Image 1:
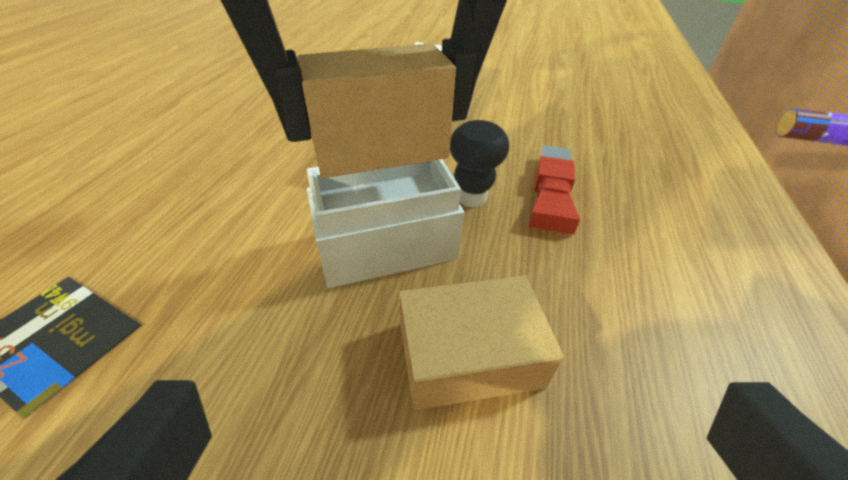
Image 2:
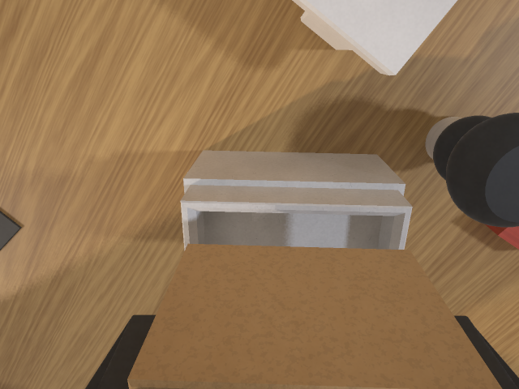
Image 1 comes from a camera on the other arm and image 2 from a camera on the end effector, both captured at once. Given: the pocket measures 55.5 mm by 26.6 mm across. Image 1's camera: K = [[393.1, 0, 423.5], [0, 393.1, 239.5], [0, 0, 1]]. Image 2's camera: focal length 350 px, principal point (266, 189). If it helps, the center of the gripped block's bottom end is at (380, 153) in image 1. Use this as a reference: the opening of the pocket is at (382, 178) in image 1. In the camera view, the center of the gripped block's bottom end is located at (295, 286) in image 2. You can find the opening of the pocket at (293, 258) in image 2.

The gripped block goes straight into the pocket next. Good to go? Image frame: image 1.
Yes. It's lined up and straight, so push it straight in.

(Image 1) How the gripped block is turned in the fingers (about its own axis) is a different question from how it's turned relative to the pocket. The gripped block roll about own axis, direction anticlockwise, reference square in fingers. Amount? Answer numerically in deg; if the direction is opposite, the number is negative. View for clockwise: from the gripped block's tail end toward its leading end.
-1.0

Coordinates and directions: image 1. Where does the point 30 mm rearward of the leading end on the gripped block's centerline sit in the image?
(376, 83)

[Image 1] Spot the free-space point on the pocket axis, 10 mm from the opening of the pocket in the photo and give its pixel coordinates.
(380, 159)

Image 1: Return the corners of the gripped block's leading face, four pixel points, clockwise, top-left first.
(315, 148), (429, 131), (446, 158), (322, 178)

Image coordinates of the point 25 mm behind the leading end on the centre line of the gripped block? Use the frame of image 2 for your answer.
(302, 370)

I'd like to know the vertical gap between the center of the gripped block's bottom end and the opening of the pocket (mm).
13.1 mm

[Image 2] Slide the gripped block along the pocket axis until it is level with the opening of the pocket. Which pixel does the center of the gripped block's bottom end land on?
(293, 258)

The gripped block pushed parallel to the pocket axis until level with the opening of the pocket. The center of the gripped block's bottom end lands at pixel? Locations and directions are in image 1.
(382, 178)

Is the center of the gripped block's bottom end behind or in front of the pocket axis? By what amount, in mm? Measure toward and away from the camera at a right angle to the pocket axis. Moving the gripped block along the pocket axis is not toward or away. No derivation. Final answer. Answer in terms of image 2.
Behind, 0.1 mm
